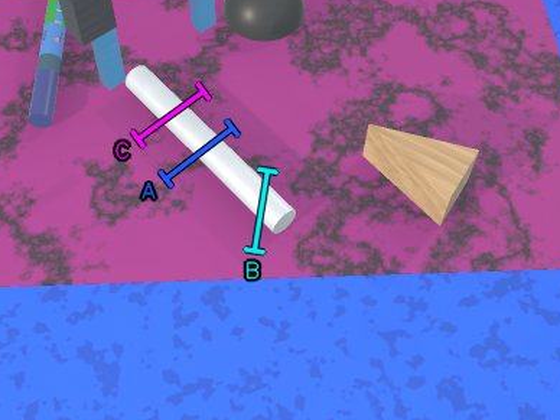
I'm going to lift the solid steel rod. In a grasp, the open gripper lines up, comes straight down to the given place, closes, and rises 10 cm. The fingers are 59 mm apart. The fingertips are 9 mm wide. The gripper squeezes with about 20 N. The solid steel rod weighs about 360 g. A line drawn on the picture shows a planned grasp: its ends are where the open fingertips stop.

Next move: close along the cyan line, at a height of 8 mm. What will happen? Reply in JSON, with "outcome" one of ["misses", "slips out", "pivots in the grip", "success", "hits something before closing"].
{"outcome": "pivots in the grip"}
